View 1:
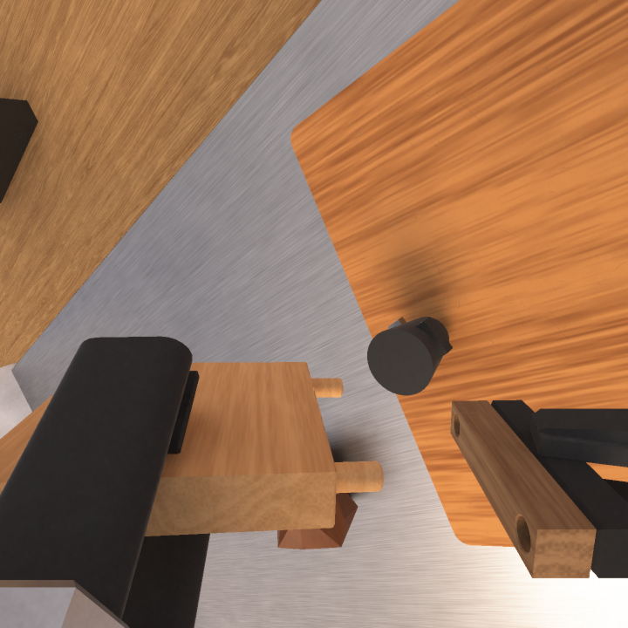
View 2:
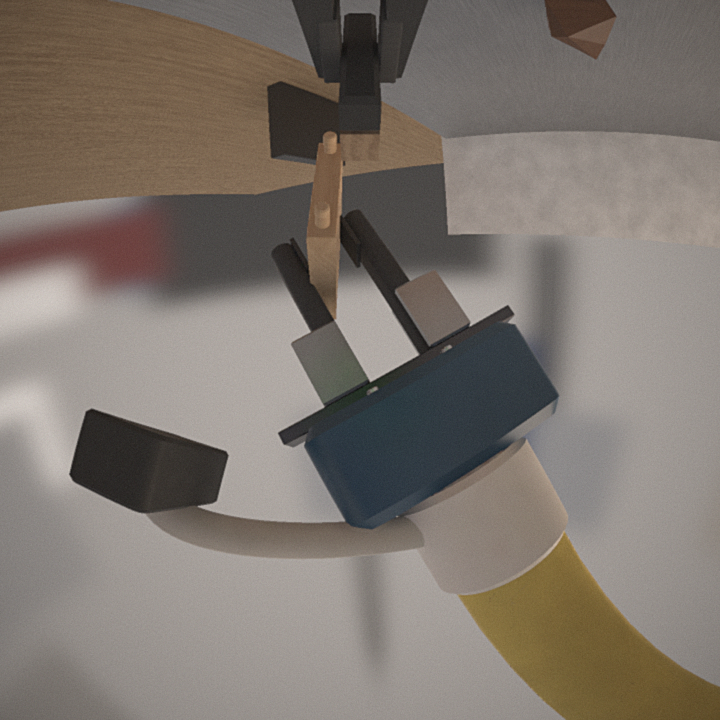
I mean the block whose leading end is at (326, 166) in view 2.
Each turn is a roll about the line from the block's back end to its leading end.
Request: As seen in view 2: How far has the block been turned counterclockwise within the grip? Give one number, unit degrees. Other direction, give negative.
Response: -30
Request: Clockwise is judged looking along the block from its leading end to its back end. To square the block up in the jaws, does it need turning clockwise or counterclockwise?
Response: counterclockwise
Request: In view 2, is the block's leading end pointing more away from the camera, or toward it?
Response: toward
